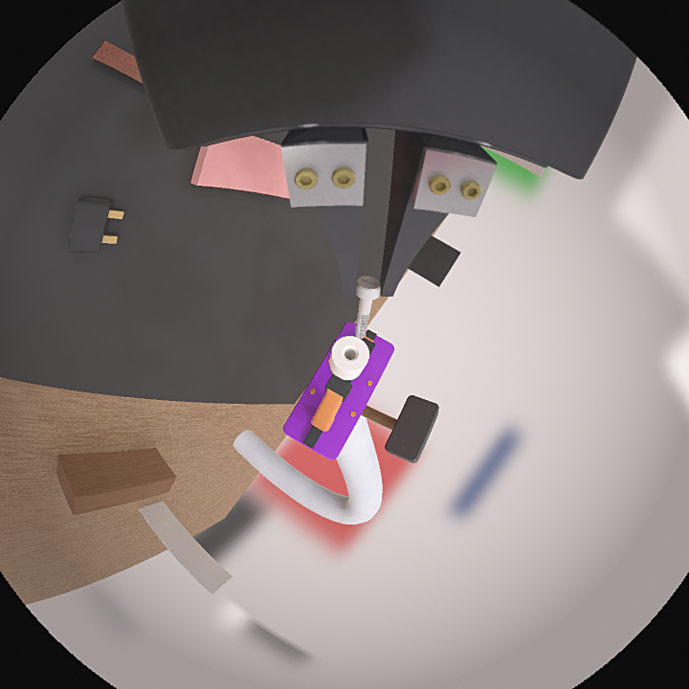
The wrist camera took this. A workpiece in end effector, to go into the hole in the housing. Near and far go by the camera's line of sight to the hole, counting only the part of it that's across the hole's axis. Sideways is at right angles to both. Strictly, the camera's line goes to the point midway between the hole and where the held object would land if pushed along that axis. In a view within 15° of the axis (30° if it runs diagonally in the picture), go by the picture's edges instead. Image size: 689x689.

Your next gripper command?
Tilt the workpiece's tail end 7.8° to the right and 19.1° toward the viewer, pivoting on its tip. Shift the workpiece 1.1 mm to the left and 7.6 mm toward the viewer. Then slide it straight in.
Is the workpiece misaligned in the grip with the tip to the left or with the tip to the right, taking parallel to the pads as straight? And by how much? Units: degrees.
left, 4.5°
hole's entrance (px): (350, 353)
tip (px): (360, 334)
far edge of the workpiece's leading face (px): (361, 330)
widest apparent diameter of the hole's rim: 12 px
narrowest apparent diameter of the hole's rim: 11 px
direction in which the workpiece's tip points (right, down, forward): [-0.08, 0.65, 0.75]
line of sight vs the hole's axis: 20.0°
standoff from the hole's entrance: 11.6 mm
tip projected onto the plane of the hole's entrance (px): (356, 342)
